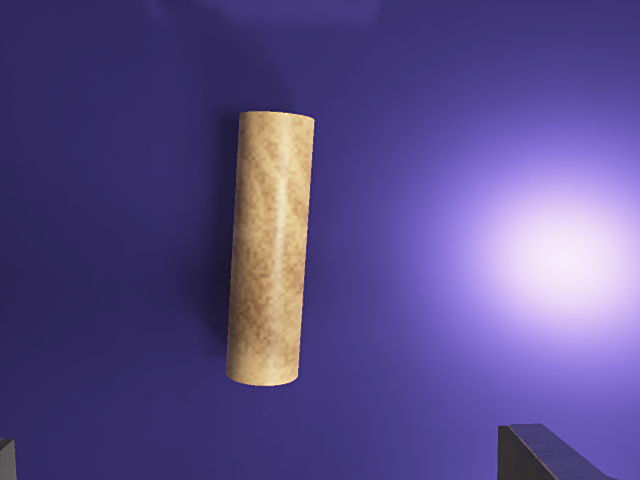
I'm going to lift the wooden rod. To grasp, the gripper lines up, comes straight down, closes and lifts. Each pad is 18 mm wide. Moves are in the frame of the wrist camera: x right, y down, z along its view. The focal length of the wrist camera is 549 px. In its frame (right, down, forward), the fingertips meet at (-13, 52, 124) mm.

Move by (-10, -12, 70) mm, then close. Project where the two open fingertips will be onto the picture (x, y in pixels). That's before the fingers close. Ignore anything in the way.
(100, 356) and (406, 350)

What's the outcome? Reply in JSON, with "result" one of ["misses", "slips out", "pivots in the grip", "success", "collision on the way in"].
{"result": "misses"}

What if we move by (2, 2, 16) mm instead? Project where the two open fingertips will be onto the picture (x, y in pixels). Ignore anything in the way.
(60, 455) and (483, 443)

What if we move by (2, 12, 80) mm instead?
(141, 415) and (432, 408)
